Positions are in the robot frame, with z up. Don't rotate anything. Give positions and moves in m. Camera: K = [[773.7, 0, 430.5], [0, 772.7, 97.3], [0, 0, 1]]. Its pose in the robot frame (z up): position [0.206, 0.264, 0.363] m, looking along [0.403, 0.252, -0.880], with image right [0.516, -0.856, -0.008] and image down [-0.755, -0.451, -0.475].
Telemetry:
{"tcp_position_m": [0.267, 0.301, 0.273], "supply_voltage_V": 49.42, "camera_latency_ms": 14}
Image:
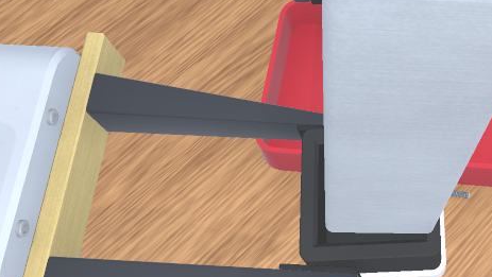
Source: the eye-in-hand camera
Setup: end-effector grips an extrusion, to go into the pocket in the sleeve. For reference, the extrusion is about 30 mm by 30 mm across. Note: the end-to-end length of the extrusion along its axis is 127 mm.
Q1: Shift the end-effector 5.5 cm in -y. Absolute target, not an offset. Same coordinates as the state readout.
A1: [0.267, 0.246, 0.273]

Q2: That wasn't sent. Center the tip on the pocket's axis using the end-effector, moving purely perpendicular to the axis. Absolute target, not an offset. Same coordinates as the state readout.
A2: [0.265, 0.304, 0.273]
